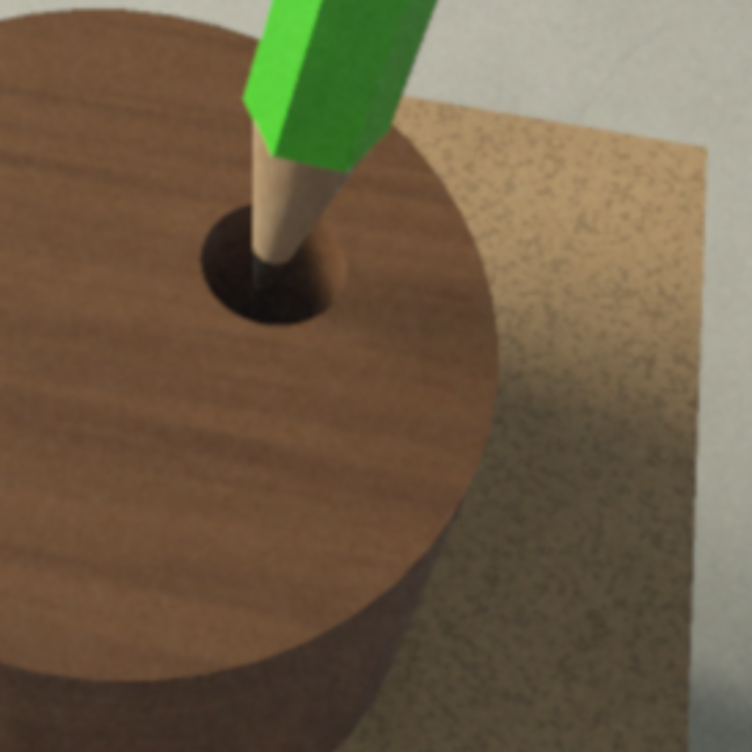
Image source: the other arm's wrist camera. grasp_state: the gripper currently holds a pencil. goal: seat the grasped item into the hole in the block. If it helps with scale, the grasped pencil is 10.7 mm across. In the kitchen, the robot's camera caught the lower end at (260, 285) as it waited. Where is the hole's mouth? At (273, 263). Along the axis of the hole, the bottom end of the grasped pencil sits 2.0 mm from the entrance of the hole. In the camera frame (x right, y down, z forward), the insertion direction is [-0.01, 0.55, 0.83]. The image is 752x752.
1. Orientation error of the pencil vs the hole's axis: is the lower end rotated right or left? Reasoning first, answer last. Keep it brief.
Lower end at (260, 285)
30 mm back along its center line: (338, 48)
If it were straight, that would be at (310, 60)
The difference has a component of 24.9 px right
At about 14.65 px/mm, that's 24.9 / 14.65 = 1.7 mm
Its upper end leans asin(1.7 / 30) = 3° that way, so its lower end points left
=> Left
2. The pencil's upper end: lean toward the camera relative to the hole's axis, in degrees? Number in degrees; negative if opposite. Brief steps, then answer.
If it were straight, the pencil would be seen about 32° from end-on
It's seen about 35° from end-on
Its upper end leans 35 - 32 = 3° away from the camera, so its lower end points toward the camera
=> -3
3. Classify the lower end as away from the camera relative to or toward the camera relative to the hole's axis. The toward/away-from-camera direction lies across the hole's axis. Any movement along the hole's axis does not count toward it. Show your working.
Lower end at (260, 285), hole at (273, 263)
Gap along the axis ≈ 2.0 mm
Pushed straight in, it lands at (257, 298)
Its miss has a component of 37.2 px toward the camera
Scale that way ≈ 10.49 px/mm
Offset = 37.2 / 10.49 = 3.5 mm
=> Toward
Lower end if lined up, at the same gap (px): (275, 250)
